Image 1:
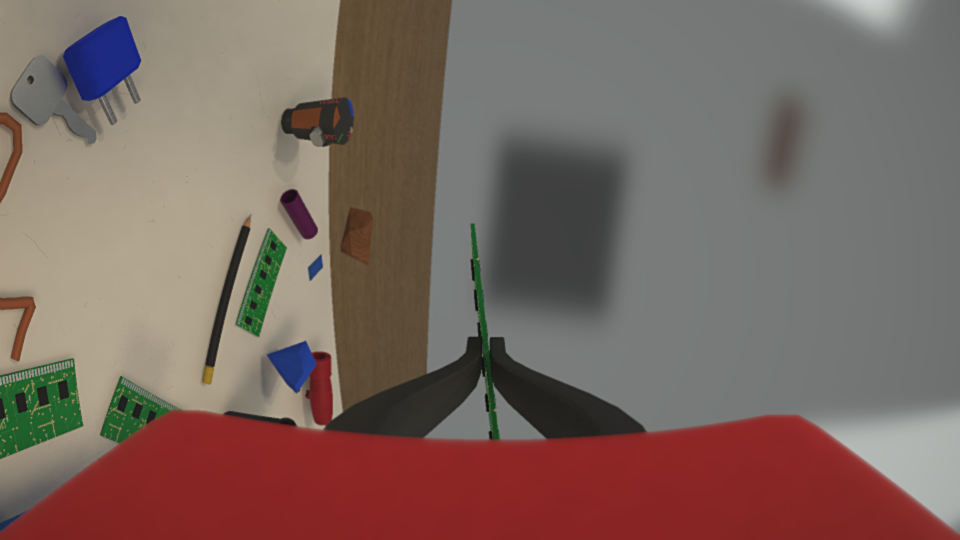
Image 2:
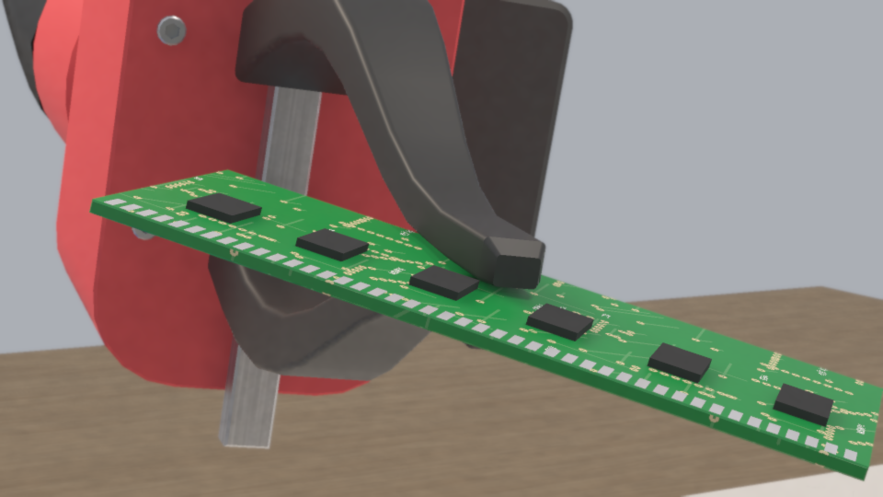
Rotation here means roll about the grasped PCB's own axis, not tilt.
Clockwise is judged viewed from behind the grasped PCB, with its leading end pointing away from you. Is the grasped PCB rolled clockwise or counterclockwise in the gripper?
Counterclockwise
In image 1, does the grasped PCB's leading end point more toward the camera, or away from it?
Away
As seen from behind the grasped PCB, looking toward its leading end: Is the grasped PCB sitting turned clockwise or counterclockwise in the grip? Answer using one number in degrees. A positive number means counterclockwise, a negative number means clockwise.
7
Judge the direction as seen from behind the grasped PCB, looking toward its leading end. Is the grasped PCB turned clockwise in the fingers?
No
